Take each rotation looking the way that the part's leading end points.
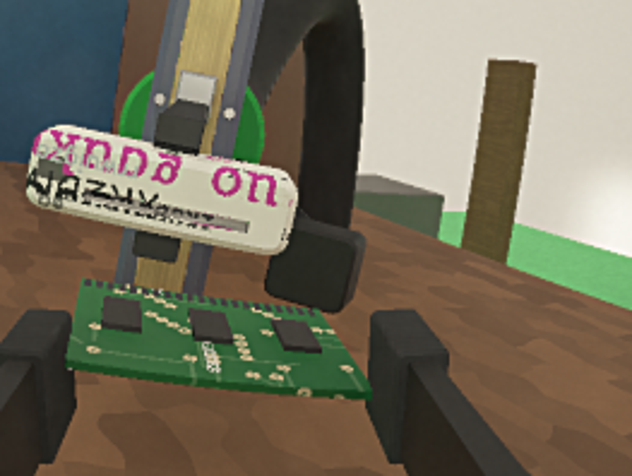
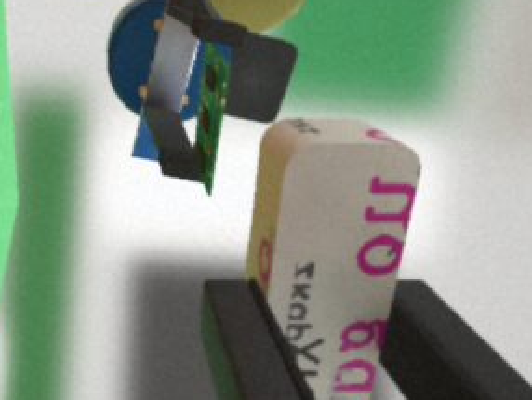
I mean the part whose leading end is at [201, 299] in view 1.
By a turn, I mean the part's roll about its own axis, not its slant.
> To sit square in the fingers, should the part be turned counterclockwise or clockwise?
counterclockwise
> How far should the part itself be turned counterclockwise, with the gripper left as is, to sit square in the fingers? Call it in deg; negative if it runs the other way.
10.3
